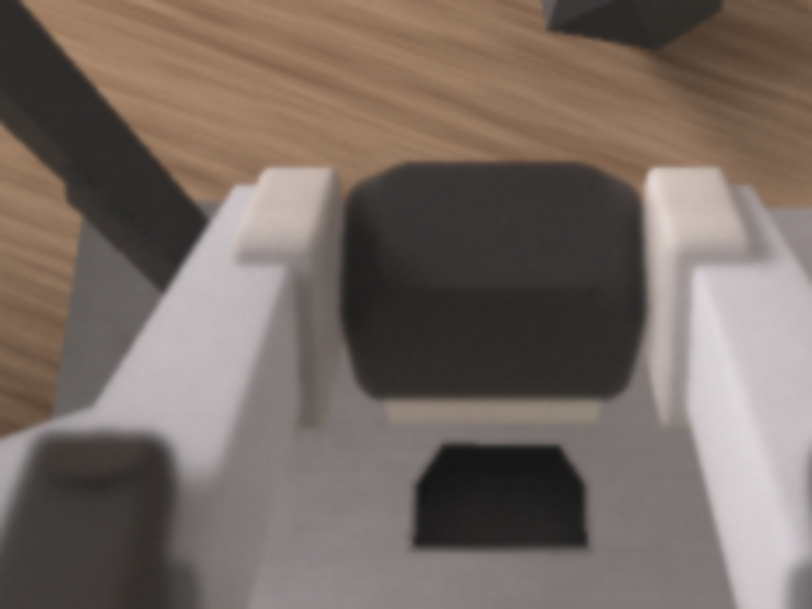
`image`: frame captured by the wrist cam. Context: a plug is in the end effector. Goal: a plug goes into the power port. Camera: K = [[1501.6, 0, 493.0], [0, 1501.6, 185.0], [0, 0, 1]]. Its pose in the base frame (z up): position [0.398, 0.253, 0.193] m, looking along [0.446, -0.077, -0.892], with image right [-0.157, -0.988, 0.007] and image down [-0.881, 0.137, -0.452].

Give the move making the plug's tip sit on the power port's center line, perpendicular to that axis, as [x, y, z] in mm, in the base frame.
[-2.5, -0.7, 0.0]
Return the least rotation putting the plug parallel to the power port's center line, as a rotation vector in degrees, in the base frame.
[0, 1, 0]
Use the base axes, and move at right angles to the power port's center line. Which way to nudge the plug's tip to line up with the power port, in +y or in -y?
-y
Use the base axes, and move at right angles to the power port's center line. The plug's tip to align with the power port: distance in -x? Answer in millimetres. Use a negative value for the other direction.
3
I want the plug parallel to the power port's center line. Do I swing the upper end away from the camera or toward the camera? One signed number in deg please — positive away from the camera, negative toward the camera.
1
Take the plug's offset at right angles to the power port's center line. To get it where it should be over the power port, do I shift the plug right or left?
right
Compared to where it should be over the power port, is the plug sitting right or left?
left
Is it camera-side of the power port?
No.
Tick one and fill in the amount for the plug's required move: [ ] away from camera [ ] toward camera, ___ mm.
Toward camera, 2 mm
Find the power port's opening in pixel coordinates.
(500, 495)
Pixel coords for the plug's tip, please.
(492, 365)
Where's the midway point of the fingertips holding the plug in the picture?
(493, 252)
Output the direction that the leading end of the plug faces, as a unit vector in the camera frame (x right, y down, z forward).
[0.00, 0.44, 0.90]
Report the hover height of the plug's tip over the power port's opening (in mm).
33 mm
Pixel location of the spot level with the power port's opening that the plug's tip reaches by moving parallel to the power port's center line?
(490, 472)
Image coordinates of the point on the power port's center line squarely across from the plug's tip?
(505, 391)
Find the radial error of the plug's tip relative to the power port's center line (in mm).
3 mm
